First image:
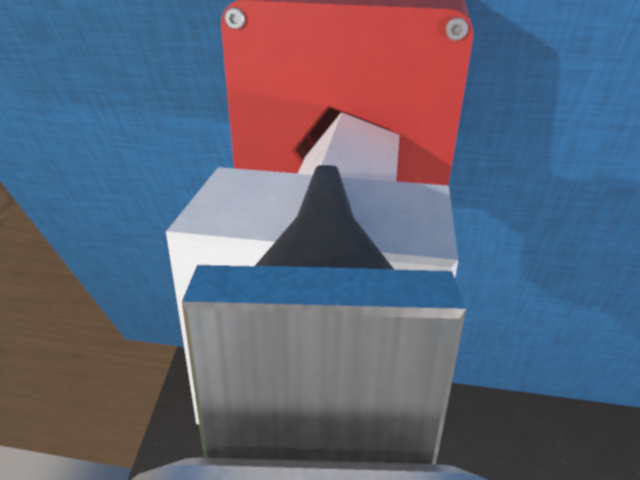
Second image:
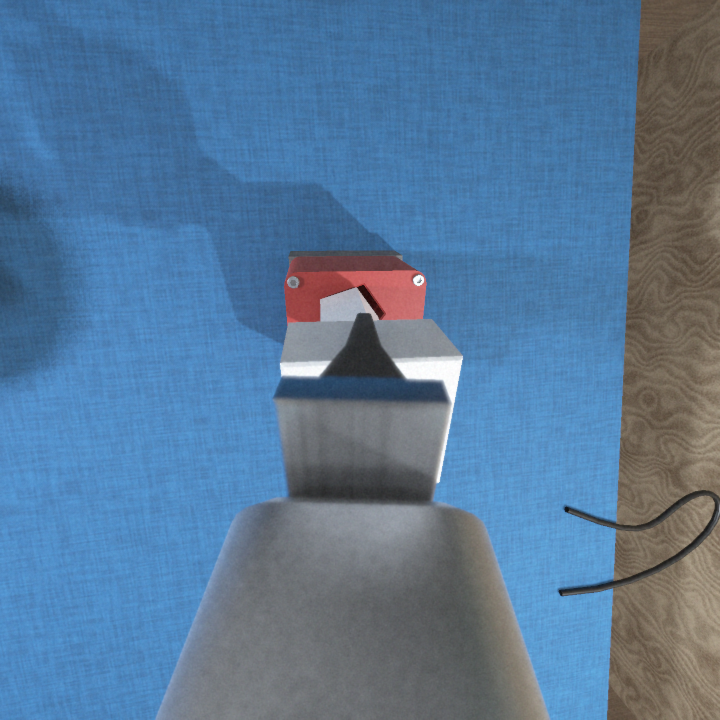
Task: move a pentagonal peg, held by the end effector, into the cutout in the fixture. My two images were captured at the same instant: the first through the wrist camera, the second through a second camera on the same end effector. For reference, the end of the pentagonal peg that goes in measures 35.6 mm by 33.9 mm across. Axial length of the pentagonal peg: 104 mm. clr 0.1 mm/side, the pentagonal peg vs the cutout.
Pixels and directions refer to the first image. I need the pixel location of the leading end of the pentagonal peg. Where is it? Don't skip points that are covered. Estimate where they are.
(355,160)
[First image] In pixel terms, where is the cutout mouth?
(343,155)
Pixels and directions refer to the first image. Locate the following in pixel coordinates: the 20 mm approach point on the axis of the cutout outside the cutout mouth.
(335,179)
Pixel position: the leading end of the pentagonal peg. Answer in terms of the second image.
(346,316)
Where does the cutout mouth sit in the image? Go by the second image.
(353,314)
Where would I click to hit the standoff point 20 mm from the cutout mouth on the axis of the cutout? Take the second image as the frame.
(358,325)
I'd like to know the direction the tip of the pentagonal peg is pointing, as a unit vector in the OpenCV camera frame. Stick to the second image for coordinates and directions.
[-0.11, -0.47, 0.87]
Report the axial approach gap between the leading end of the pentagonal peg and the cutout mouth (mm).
3.7
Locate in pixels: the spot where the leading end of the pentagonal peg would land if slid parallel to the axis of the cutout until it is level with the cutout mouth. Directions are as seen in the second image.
(345,314)
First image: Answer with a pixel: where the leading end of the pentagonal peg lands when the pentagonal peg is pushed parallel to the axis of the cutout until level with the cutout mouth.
(356,156)
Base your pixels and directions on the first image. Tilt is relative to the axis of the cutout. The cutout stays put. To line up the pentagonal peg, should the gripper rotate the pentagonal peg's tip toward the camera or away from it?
Rotate the tip 3° toward the camera.
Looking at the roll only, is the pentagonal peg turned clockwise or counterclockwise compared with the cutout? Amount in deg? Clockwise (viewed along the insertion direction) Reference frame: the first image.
0 degrees
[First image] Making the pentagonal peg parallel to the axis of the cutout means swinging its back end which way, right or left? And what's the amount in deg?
1 degree left
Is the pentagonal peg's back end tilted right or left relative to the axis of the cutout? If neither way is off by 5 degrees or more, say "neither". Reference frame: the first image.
neither
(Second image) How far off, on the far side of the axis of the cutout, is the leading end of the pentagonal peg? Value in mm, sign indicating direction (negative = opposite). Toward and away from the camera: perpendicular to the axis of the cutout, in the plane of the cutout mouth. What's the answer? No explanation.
-1.7
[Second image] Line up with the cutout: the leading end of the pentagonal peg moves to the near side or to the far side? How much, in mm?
1.7 mm to the far side
